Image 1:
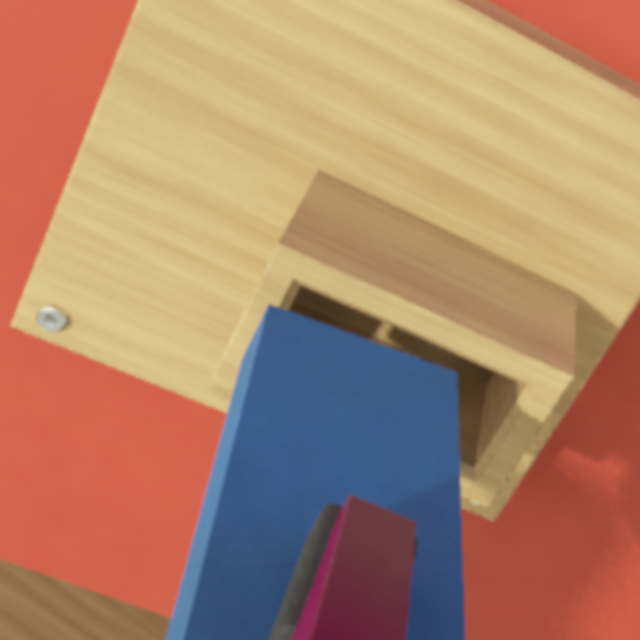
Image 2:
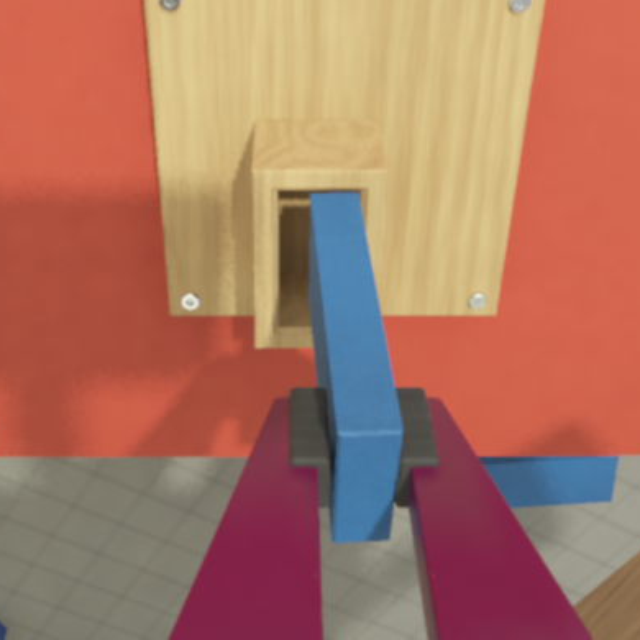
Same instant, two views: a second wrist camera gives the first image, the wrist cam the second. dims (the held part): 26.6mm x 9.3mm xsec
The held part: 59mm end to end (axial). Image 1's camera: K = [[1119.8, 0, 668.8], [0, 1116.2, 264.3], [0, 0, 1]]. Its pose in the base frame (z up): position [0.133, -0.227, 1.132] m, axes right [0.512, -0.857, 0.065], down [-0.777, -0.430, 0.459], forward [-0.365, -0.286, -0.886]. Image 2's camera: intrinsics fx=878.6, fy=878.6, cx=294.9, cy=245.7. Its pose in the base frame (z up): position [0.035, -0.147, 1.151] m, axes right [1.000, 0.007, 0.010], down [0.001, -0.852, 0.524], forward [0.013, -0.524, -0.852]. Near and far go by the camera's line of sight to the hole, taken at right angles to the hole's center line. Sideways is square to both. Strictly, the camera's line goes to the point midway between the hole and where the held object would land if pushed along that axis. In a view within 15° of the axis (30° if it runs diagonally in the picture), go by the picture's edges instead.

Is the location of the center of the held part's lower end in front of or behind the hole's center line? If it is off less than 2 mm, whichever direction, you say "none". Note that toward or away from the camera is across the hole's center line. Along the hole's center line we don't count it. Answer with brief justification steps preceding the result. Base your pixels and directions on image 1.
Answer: Image 1: leading end at x=352, y=363, hole at x=390, y=386
Image 2: leading end at x=332, y=246, hole at x=317, y=265
Let g be the gap along the axis, d the offset away from image 1's camera, and s the offset to the right in image 1
s ≈ -5.9 mm
In image 1 it looks -1.8 mm out along the axis: 0.57 g + 0.82 d + 0.03 s = -1.8
In image 2 it looks 3.1 mm across the axis (right is positive): -0.99 d + 0.1 s = 3.1
Solving: g = 2.5 mm, d = -3.7 mm
Answer: In front

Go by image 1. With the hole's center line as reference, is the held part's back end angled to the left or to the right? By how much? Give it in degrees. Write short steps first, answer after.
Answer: Leading end at x=352, y=363
20 mm back along its center line: x=341, y=454
If it were straight, that would be at x=321, y=452
The difference has a component of 20.1 px to the right
At about 8.54 px/mm, that's 20.1 / 8.54 = 2.4 mm
Its back end leans asin(2.4 / 20) = 7° that way, so its leading end points to the left
Answer: Right, 7°
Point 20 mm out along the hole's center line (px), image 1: x=365, y=474
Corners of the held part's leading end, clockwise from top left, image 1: x=271, y=306, x=452, y=371, x=426, y=416, x=247, y=354
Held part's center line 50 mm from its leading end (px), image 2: x=358, y=441
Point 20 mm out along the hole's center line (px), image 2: x=321, y=323
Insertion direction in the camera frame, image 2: [-0.01, -0.52, 0.85]
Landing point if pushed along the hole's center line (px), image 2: x=331, y=239
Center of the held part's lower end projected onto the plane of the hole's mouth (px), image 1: x=355, y=353

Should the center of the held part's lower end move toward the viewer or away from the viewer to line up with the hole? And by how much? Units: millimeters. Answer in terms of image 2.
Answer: Away, 6.2 mm

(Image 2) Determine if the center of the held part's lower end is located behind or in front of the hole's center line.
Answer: In front
